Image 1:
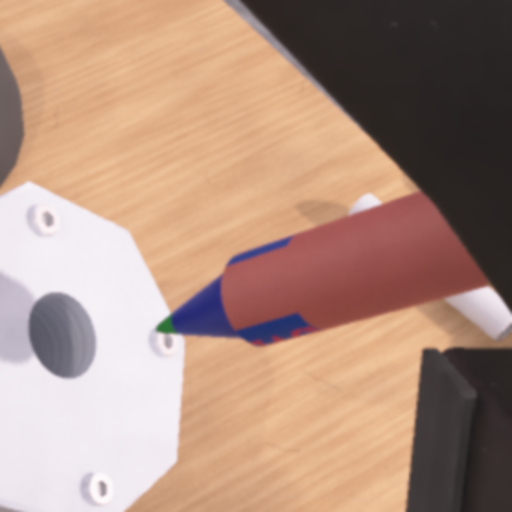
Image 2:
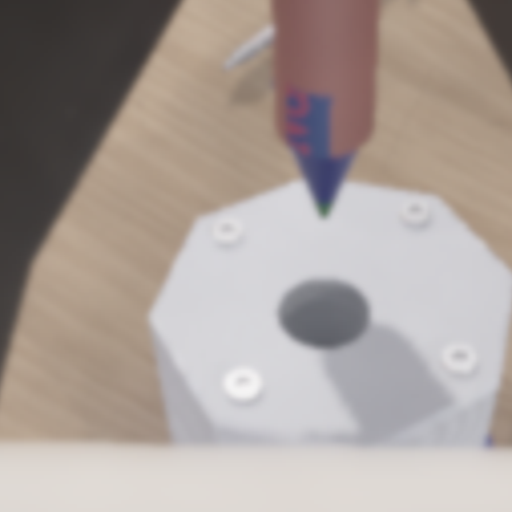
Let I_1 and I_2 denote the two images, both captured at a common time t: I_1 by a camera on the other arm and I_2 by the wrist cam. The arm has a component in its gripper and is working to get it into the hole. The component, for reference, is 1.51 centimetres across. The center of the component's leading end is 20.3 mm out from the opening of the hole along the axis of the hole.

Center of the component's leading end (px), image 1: (158, 328)
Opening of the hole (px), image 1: (63, 335)
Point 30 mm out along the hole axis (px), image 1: (183, 295)
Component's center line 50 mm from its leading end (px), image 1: (412, 250)
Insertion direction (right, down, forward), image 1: [-0.66, 0.17, 0.73]
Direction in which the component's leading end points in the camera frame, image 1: [-0.66, 0.17, 0.73]
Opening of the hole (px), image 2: (324, 312)
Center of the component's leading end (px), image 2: (323, 216)
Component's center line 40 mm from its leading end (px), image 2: (325, 23)
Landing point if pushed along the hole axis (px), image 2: (323, 292)
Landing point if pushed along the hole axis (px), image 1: (79, 353)
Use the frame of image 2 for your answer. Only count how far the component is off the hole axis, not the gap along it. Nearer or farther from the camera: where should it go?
nearer
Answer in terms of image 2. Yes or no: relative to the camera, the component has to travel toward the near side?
Yes
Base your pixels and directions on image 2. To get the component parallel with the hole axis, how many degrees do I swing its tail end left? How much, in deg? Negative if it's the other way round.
0
